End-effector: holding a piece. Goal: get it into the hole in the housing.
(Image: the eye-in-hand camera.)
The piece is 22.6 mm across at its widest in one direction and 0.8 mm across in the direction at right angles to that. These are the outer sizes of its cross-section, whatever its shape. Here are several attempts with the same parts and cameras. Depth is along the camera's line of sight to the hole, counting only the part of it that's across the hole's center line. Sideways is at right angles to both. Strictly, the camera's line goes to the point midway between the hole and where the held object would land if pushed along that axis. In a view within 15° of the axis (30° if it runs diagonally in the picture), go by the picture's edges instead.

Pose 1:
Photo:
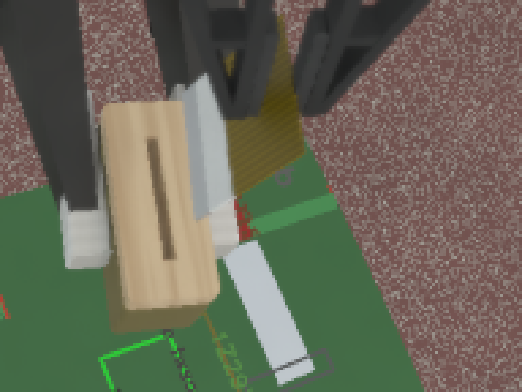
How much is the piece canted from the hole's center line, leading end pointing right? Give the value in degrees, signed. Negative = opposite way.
-18
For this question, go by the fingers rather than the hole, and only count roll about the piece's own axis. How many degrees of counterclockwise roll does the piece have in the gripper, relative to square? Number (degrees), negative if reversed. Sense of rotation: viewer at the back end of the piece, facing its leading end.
1
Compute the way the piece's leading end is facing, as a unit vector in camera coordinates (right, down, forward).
[-0.46, 0.36, 0.82]

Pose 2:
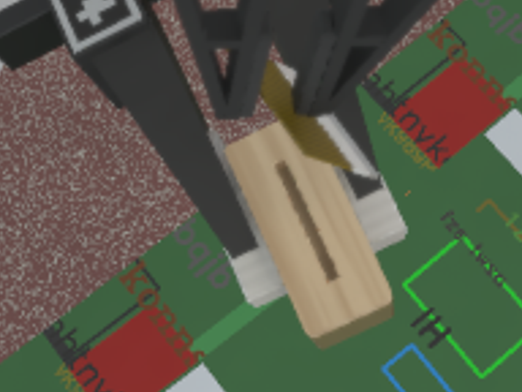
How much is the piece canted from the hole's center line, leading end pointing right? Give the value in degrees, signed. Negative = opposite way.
21
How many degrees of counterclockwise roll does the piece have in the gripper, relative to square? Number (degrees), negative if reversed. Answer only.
32
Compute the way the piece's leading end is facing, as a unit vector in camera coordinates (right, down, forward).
[0.64, 0.09, 0.76]

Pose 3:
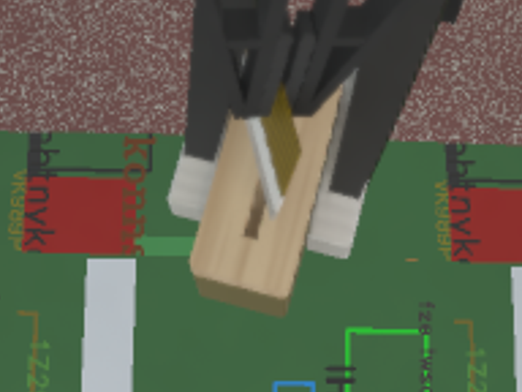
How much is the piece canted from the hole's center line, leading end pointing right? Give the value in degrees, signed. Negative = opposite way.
-8
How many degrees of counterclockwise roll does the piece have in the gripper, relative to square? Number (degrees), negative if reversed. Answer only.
8
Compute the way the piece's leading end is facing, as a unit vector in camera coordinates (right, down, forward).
[0.06, 0.35, 0.93]

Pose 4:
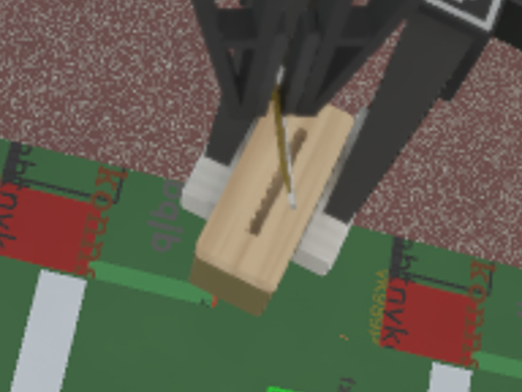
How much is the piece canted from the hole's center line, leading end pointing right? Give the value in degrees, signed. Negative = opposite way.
10
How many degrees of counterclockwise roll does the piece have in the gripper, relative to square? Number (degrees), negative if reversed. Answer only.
1
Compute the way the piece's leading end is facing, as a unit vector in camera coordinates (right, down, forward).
[0.29, 0.24, 0.93]

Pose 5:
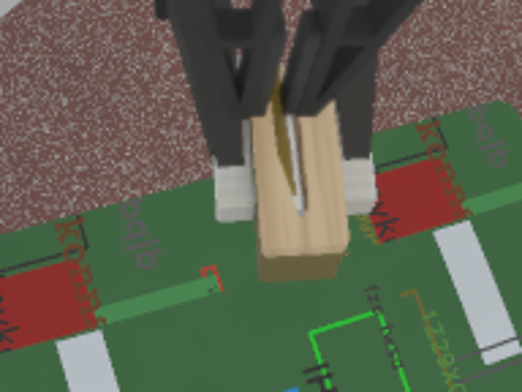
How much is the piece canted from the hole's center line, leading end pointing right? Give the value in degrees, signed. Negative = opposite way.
11
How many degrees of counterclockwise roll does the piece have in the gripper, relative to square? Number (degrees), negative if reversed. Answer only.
0
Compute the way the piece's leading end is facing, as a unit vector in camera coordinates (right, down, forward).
[0.34, 0.32, 0.88]

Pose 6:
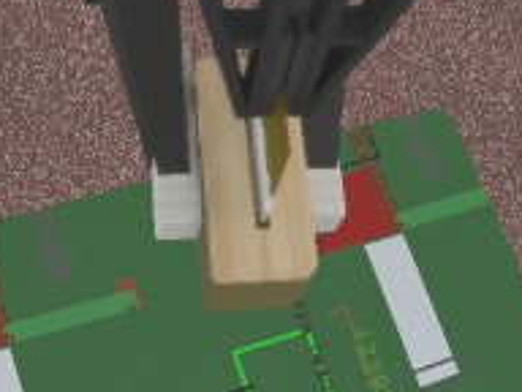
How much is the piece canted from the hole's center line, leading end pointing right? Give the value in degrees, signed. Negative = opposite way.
0
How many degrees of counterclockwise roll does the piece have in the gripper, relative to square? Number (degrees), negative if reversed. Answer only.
0
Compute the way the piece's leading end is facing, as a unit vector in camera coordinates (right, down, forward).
[0.06, 0.35, 0.93]

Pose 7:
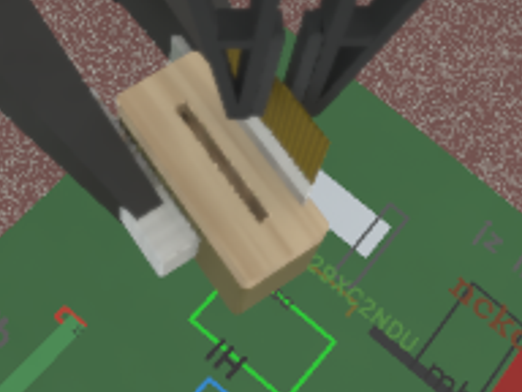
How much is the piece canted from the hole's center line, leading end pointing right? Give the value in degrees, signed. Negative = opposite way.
1
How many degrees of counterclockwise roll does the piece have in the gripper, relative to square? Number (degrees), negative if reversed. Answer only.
31
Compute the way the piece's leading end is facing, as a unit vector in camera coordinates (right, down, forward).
[0.10, 0.31, 0.94]

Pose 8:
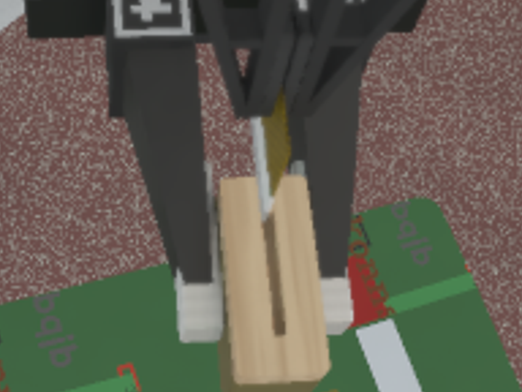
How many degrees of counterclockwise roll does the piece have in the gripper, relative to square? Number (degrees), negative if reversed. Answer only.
0
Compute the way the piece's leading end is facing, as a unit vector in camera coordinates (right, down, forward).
[0.06, 0.35, 0.93]
